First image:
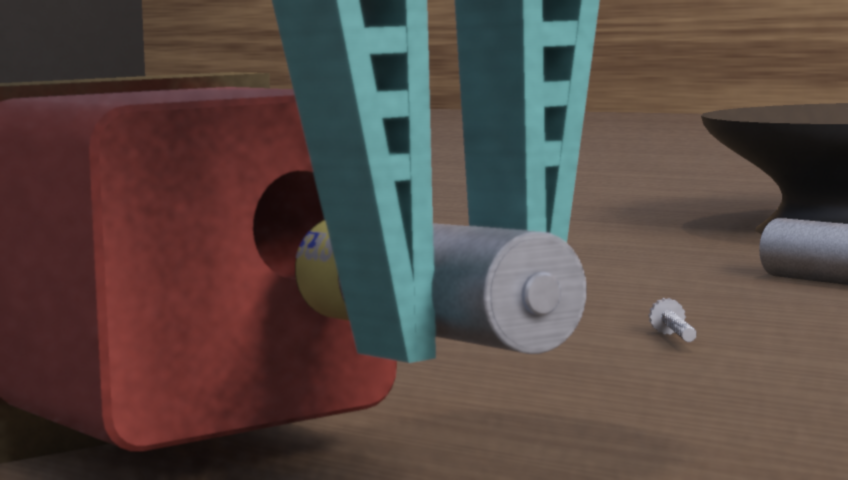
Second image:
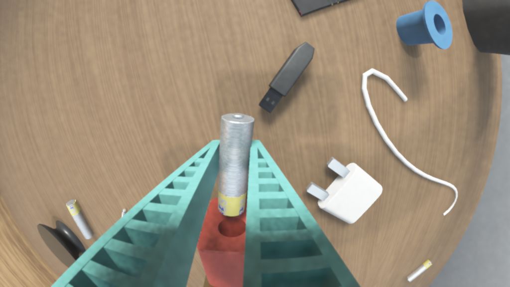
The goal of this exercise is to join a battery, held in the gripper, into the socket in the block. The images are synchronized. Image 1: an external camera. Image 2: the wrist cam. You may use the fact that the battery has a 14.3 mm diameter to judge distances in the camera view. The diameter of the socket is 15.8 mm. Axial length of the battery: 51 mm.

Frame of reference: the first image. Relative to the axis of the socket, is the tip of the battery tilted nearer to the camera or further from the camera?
Further
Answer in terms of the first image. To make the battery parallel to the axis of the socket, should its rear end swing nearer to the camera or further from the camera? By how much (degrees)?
Further, 7°
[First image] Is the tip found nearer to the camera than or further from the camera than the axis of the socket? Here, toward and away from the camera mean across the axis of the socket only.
Further
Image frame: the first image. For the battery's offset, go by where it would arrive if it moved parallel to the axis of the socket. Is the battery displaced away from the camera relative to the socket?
Yes
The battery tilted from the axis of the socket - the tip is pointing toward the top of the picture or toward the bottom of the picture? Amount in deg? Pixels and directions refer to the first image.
Down, 1°
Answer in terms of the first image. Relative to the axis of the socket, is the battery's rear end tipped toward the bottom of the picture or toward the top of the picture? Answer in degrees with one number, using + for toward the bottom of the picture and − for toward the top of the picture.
-1
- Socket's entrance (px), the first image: [299, 224]
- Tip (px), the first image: [339, 267]
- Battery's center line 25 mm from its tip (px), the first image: [429, 279]
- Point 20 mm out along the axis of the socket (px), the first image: [379, 236]
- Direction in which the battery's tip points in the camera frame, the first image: [-0.50, -0.05, 0.86]
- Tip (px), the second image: [231, 208]
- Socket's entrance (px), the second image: [232, 226]
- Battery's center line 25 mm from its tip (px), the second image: [233, 168]
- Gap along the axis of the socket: 9.4 mm
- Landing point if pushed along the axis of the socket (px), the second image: [232, 220]
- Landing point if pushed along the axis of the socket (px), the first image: [303, 260]
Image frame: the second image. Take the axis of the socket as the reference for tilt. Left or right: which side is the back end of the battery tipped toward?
Right
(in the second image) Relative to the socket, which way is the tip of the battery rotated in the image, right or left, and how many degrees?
Left, 6 degrees
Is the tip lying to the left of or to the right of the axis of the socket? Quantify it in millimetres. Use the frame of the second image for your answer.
Right, 0.5 mm
